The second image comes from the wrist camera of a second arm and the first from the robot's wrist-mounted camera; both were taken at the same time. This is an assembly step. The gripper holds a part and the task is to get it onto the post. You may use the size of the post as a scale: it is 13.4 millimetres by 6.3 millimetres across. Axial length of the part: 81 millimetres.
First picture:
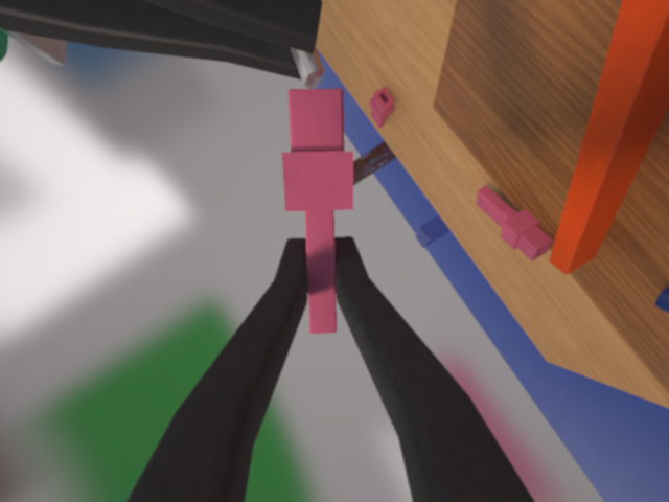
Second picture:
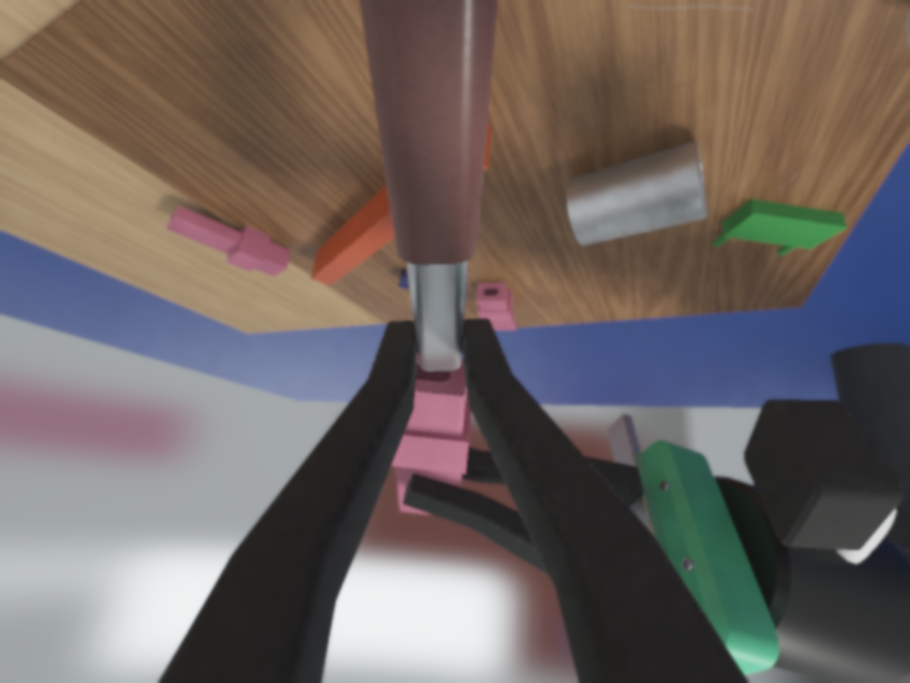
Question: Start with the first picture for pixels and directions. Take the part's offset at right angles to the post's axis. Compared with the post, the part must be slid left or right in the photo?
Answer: Right
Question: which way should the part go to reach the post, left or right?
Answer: right
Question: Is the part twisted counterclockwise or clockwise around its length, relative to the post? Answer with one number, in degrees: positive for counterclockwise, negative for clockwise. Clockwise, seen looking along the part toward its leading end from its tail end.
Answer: +9.1
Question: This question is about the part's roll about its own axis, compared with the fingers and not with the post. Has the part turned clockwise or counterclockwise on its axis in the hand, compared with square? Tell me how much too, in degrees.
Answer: 0.0 deg
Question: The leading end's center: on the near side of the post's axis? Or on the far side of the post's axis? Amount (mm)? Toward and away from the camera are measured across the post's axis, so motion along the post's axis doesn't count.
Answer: 3.3 mm to the far side
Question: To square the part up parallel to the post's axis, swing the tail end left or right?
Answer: right
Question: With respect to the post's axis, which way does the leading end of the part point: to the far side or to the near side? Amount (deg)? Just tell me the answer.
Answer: 3.3 deg to the far side
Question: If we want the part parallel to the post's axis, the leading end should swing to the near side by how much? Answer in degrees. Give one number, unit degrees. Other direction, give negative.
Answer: +3.3
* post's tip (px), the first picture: x=315, y=83
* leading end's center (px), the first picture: x=316, y=99
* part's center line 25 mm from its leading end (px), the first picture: x=318, y=173
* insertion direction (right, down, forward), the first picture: [-0.36, -0.91, -0.21]
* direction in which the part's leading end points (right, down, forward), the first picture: [-0.02, -0.98, -0.18]
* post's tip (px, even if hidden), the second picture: x=440, y=364
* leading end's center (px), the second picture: x=429, y=372
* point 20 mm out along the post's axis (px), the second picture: x=441, y=389
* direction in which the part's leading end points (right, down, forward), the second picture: [0.03, -0.76, -0.64]
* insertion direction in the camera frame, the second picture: [0.02, -0.50, -0.87]
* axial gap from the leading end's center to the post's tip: 4.0 mm
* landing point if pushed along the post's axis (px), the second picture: x=428, y=367
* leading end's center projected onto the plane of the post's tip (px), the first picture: x=311, y=88
